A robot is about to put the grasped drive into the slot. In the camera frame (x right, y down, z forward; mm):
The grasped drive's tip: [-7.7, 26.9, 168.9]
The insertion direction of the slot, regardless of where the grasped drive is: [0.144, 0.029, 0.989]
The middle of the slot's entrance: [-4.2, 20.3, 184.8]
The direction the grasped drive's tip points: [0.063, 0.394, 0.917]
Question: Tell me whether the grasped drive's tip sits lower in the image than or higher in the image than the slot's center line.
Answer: lower

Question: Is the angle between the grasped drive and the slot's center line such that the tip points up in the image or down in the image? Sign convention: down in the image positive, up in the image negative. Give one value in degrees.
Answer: 21.6

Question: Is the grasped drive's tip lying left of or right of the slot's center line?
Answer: left

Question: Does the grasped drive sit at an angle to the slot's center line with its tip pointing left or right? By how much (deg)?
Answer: 4.1 degrees left
